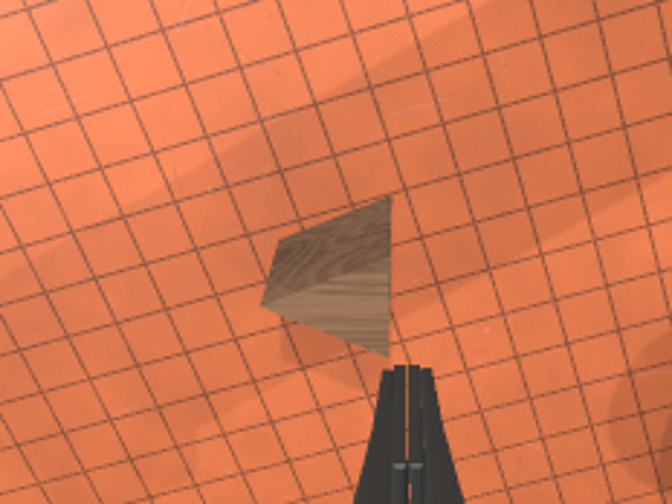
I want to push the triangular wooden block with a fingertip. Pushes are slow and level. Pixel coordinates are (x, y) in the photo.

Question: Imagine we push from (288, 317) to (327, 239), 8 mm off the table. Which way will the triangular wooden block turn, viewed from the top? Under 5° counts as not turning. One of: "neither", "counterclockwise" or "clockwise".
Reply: clockwise
